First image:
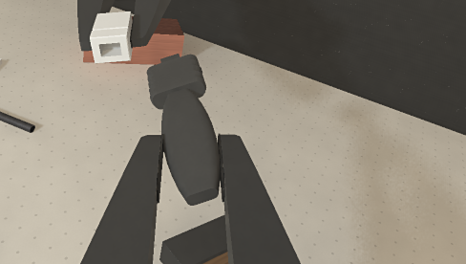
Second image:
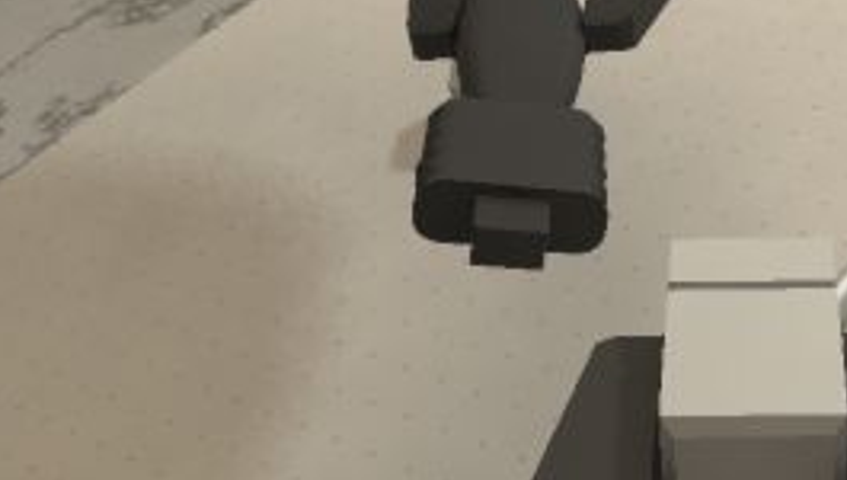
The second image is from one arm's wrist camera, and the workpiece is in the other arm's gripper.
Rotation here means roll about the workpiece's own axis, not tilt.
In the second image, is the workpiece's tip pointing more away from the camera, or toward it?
Toward
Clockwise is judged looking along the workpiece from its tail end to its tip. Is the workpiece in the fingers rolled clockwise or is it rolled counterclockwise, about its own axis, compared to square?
Counterclockwise
